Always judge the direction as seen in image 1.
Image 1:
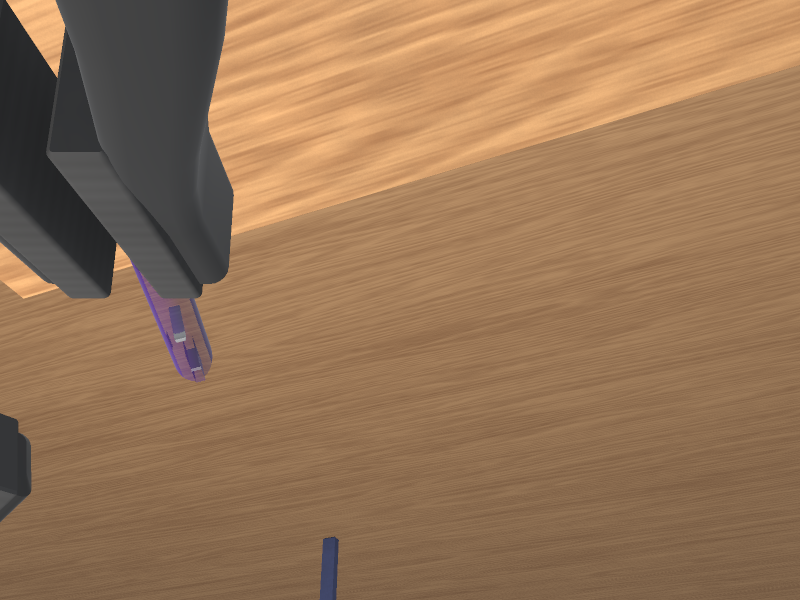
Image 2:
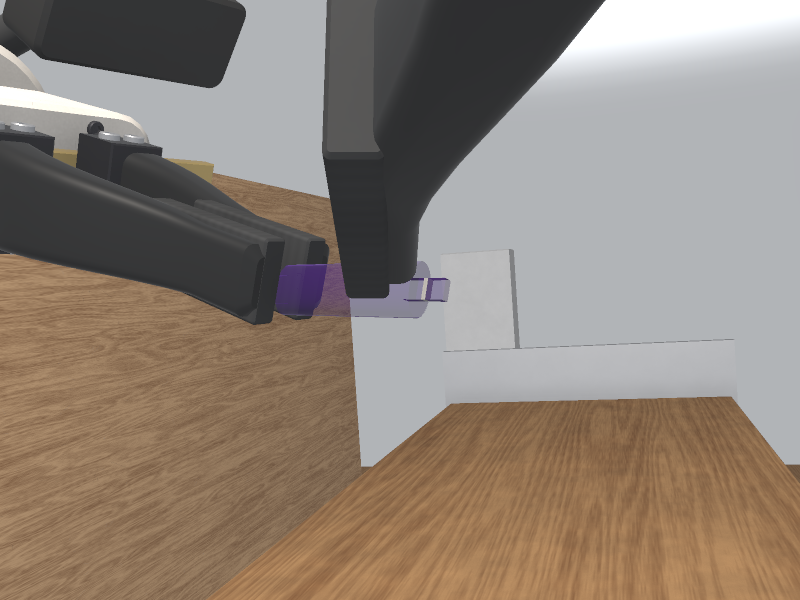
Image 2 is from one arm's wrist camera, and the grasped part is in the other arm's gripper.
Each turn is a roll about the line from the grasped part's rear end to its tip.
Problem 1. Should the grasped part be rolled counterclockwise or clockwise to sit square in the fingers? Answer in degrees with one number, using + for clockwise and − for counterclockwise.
18
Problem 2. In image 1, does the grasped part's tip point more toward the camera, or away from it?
Away
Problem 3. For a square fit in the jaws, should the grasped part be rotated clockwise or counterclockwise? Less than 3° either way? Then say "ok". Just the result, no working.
Clockwise
